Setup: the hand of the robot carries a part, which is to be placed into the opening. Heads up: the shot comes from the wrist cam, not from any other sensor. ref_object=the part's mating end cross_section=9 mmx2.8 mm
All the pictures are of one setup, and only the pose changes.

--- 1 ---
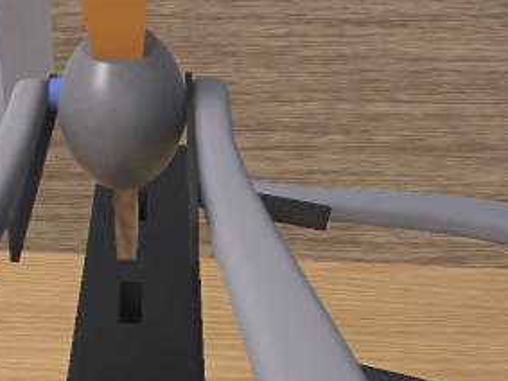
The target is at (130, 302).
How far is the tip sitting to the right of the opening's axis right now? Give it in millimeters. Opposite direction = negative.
0.0

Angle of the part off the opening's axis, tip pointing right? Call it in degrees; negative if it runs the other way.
0

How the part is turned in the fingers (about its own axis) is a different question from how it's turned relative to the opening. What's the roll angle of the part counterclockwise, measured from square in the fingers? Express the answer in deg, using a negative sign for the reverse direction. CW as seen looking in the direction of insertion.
0

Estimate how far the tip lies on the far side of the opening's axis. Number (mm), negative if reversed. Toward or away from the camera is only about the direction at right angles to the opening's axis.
0.0

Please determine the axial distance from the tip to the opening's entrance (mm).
11.0 mm

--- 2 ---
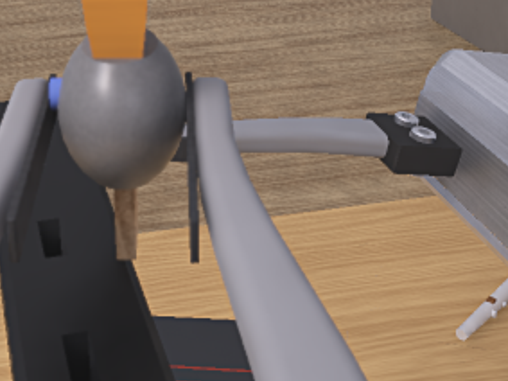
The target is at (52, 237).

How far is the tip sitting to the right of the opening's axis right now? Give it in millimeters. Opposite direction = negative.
11.4

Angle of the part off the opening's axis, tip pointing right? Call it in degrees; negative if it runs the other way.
0

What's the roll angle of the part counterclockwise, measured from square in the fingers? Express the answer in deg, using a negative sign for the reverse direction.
0

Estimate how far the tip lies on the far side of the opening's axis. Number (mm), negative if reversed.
-2.6

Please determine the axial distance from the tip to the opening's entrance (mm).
0.2 mm

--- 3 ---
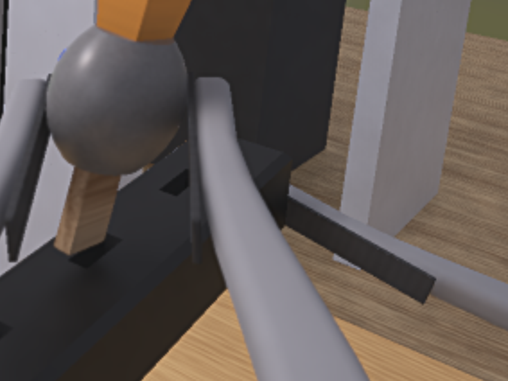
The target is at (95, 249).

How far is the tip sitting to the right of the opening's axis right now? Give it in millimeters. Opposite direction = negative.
-2.5

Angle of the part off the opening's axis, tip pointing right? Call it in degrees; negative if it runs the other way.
-12

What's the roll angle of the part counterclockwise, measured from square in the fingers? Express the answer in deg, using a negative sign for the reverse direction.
-30

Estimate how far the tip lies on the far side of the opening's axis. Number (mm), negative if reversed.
-3.6

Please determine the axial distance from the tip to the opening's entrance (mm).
3.2 mm

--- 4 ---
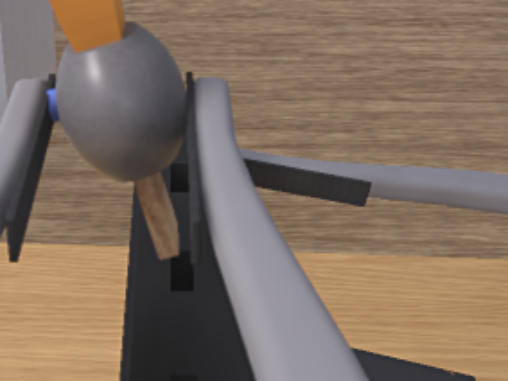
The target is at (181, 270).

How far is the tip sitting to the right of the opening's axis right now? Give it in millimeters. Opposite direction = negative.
-1.8

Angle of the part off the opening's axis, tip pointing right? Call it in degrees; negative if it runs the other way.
16

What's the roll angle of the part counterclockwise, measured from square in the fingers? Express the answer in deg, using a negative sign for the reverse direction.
0

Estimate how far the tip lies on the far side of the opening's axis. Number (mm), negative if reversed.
-3.5

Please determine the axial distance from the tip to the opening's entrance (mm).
7.4 mm

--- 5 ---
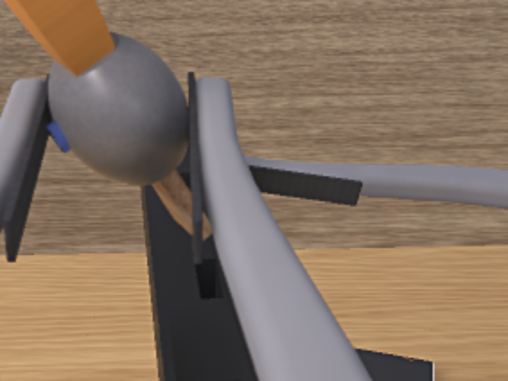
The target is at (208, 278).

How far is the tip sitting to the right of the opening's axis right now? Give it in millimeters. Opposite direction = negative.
-2.0

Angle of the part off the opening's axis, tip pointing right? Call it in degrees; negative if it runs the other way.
27

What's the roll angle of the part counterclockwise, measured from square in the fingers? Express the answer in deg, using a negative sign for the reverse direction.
28

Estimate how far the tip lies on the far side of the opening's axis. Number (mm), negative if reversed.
-2.3

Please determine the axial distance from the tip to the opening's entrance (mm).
11.2 mm

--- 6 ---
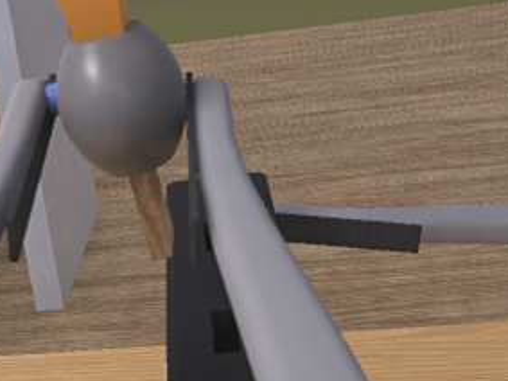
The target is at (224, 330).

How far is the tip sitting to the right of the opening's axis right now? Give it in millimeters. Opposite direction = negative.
-6.8

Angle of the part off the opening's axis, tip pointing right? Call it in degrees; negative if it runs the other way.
7

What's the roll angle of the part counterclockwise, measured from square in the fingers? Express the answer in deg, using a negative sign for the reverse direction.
-1

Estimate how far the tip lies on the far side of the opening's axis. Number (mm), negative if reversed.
6.4

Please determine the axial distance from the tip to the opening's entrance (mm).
10.5 mm

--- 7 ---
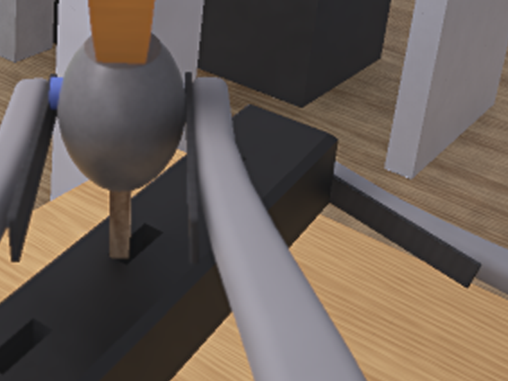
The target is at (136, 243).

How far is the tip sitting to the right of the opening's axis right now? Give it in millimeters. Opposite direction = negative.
-2.4

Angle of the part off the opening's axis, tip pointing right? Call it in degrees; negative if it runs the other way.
1

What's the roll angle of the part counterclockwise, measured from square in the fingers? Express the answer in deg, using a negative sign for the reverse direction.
0

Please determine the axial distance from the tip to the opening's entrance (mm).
0.7 mm

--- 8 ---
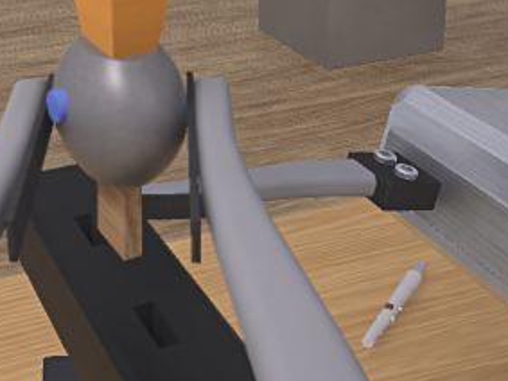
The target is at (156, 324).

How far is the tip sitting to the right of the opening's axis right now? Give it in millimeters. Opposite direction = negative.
-5.5

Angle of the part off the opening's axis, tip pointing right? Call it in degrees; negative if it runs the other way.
0

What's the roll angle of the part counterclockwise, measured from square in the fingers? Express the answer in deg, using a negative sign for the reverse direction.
30

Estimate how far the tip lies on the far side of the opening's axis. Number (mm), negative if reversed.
5.5

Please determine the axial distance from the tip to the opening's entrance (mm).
10.2 mm
